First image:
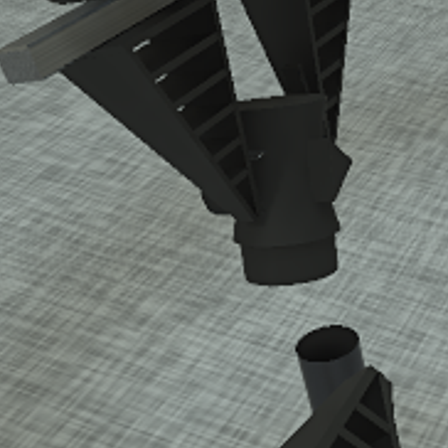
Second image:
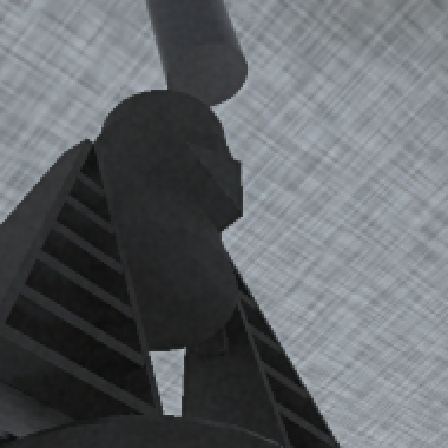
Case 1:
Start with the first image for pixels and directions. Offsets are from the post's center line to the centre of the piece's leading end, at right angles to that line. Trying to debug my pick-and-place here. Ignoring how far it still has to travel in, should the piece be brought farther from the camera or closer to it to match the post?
Closer
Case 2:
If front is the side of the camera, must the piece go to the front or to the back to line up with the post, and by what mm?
To the front, 10.3 mm.
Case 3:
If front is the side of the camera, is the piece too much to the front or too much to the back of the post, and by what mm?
Too much to the back, 10.3 mm.
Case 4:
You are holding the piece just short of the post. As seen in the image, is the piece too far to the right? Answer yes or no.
No
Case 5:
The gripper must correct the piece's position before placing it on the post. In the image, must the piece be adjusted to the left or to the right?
To the right
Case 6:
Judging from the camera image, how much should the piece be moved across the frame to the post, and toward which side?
4.1 mm toward the right
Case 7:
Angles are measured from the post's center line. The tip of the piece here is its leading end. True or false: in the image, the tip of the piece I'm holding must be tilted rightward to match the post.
True
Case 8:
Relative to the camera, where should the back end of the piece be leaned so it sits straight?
Toward the camera
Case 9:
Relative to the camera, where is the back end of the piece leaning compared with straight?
Away from the camera
